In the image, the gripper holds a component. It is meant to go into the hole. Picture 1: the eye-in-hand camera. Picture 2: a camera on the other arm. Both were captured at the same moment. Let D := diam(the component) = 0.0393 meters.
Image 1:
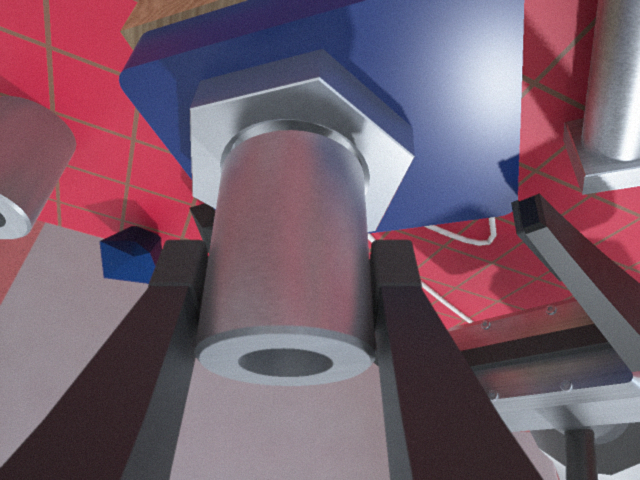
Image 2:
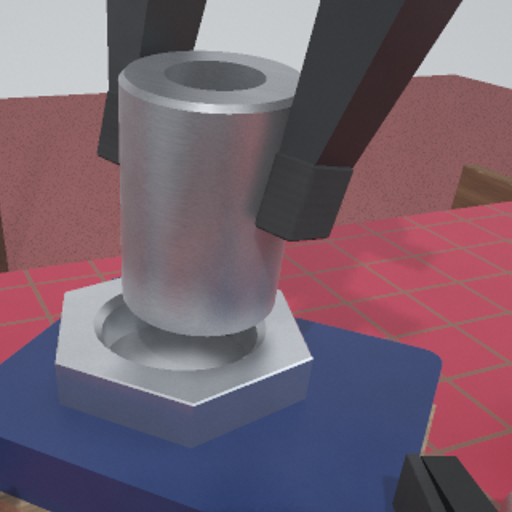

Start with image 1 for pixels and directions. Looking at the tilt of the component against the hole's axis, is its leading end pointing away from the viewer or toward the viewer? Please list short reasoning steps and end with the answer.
If it were straight, the component would be seen about 48° from end-on
It's seen about 51° from end-on
Its back end leans 51 - 48 = 3° away from the viewer, so its leading end points toward the viewer
Final answer: toward
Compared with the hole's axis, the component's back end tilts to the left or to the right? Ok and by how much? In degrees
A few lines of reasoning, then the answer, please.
Leading end at [293, 182]
50 mm back along its center line: [286, 360]
If it were straight, that would be at [267, 354]
The difference has a component of 19.2 px to the right
At about 4.63 px/mm, that's 19.2 / 4.63 = 4.1 mm
Its back end leans asin(4.1 / 50) = 5° that way, so its leading end points to the left
Final answer: right, 5 degrees
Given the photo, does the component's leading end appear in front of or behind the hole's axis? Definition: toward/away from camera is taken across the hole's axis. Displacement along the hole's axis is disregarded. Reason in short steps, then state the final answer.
Image 1: leading end at [293, 182], hole at [294, 178]
Image 2: leading end at [198, 290], hole at [180, 322]
Let g be the gap along the axis, d the offset away from image 1's camera, and s the offset to the right in image 1
s ≈ -0.4 mm
In image 1 it looks 1.0 mm out along the axis: 0.73 g + 0.68 d = 1.0
In image 2 it looks 8.2 mm out along the axis: 0.87 g - 0.31 d - 0.38 s = 8.2
Solving: g = 7.1 mm, d = -6.1 mm
Final answer: in front
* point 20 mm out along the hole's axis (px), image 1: [287, 232]
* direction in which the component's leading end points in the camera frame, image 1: [0.00, -0.85, 0.53]
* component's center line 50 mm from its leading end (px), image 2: [214, 79]
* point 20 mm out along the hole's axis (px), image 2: [182, 249]
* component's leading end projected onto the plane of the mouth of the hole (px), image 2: [197, 315]
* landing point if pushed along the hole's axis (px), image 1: [295, 164]
